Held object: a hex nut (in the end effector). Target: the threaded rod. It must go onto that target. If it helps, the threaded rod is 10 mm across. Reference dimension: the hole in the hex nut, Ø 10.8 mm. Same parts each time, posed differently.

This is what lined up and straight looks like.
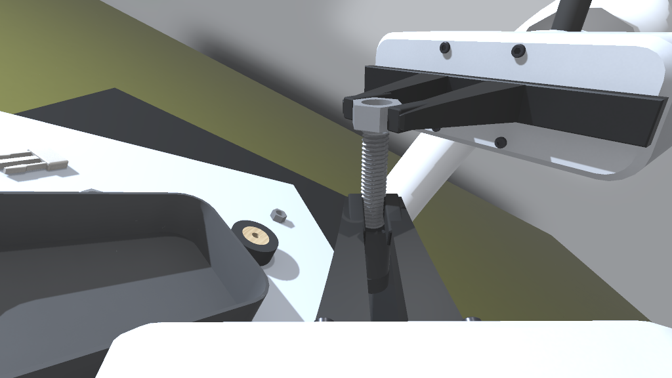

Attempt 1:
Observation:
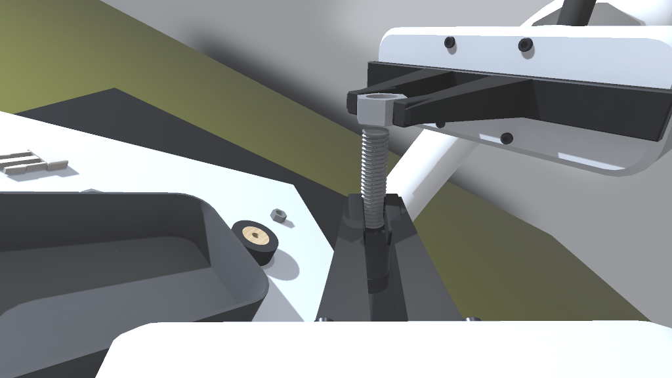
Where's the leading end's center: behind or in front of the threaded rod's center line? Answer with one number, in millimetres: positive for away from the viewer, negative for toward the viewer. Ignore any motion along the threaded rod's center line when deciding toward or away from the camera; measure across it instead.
-2

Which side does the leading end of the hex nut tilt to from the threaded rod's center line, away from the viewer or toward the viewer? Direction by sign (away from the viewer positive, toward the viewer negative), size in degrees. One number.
-3

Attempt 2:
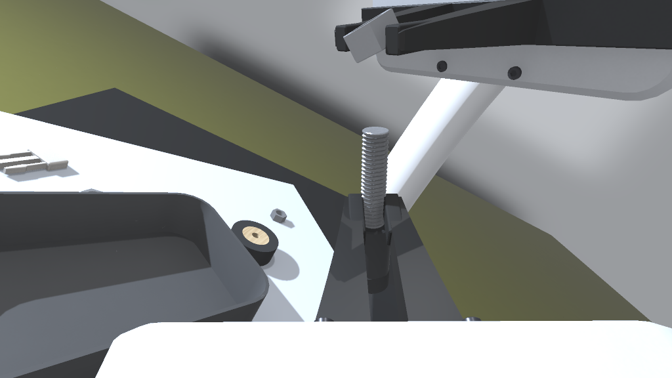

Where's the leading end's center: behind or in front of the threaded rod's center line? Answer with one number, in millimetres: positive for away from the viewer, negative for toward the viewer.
-4

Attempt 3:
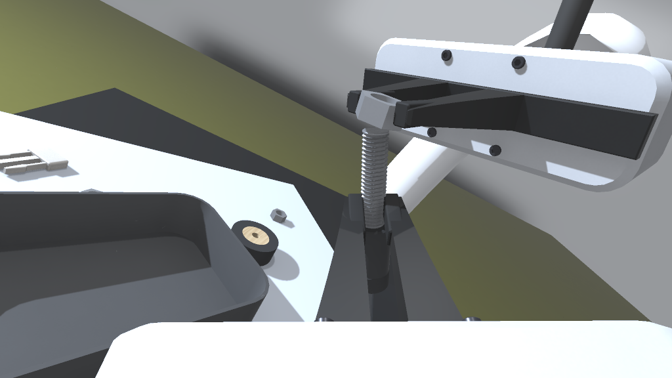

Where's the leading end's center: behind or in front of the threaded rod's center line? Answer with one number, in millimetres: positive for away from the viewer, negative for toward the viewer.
2

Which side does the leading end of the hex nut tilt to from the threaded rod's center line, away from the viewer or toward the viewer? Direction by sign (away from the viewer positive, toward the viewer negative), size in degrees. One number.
0

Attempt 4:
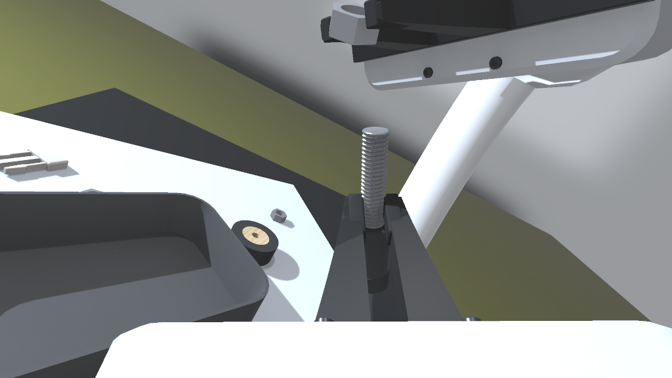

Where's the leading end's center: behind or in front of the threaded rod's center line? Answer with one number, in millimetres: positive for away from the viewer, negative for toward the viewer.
8

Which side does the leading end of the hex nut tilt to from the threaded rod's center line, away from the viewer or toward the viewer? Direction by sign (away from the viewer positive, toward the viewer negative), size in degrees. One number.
15

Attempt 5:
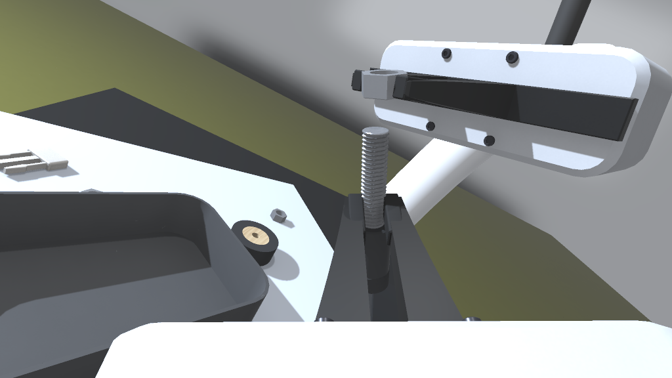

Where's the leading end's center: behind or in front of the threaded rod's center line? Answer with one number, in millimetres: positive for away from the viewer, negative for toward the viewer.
16

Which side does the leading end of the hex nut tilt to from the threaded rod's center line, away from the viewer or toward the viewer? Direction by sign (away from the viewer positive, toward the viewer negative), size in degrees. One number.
1

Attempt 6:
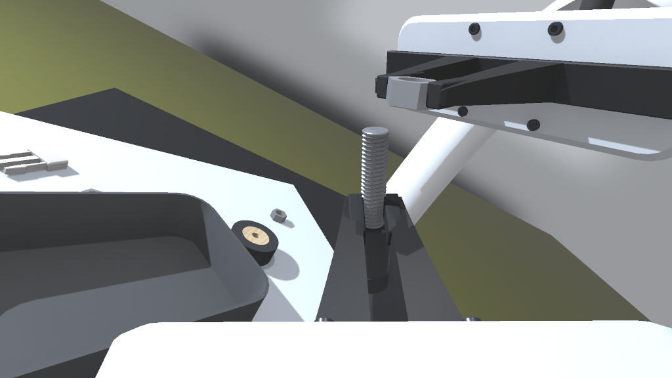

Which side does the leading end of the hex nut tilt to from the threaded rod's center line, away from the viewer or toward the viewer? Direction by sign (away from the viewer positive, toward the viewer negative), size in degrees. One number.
-1
